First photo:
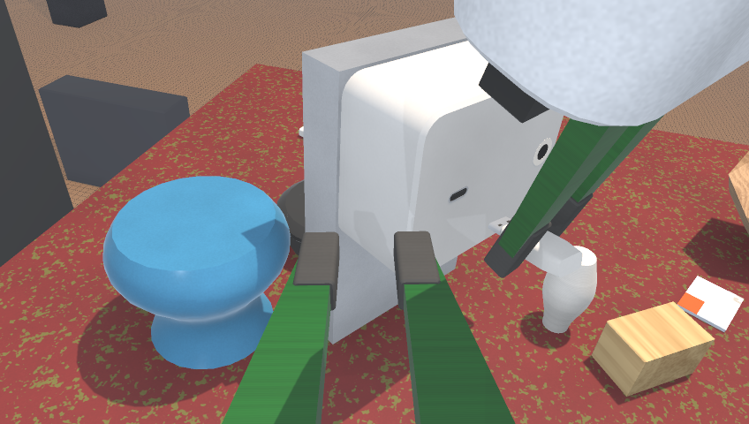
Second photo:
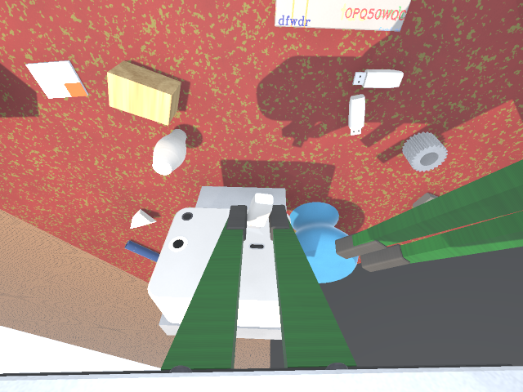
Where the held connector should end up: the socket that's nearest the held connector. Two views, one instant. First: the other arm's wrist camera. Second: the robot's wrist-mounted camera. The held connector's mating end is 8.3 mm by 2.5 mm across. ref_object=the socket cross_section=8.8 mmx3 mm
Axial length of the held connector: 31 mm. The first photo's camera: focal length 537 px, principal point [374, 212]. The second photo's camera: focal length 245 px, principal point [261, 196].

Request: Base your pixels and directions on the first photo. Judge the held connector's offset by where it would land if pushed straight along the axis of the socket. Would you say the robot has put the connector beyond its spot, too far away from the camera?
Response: Yes
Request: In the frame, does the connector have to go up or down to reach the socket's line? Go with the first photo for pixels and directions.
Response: It has to go up in the frame.
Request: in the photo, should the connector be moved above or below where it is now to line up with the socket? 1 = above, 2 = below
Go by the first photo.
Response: 1
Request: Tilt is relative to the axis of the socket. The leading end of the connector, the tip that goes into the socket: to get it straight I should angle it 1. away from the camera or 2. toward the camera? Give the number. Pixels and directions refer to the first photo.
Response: 2
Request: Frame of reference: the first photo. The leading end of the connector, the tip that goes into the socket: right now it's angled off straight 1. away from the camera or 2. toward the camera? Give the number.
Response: 1
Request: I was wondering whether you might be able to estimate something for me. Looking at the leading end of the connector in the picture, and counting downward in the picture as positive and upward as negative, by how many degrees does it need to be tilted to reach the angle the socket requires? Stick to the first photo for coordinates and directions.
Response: -2°
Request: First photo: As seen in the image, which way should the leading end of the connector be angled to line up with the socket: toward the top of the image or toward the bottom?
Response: top
